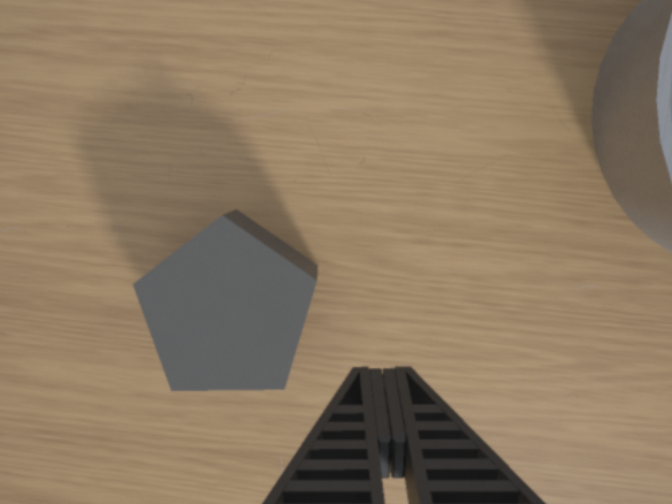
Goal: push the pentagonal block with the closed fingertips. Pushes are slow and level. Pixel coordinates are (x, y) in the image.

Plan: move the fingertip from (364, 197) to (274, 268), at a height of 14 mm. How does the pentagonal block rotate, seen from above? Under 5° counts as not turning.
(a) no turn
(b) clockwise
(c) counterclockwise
a

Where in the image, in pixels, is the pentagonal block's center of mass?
(232, 301)
